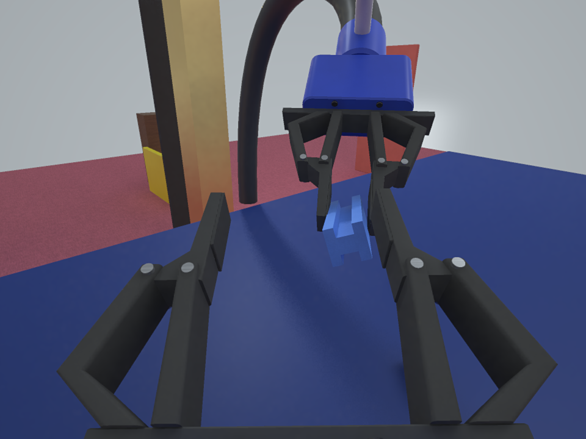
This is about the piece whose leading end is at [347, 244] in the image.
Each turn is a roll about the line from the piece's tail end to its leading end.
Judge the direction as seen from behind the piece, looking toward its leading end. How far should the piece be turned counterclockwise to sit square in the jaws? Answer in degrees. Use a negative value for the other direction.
19
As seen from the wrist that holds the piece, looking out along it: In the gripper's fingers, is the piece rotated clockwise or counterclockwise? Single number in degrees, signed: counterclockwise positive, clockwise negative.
-19
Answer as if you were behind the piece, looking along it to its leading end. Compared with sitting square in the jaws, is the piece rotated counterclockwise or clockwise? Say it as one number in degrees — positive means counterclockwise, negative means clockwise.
-19
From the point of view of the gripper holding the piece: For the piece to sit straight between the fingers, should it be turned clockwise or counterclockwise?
Counterclockwise
